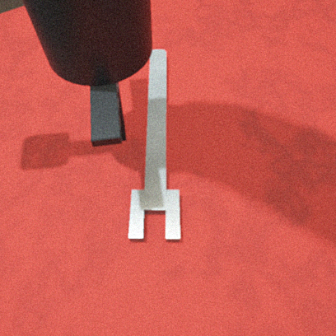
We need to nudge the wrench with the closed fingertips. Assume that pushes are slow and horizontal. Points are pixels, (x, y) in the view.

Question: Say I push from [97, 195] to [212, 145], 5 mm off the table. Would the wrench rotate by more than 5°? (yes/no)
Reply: yes
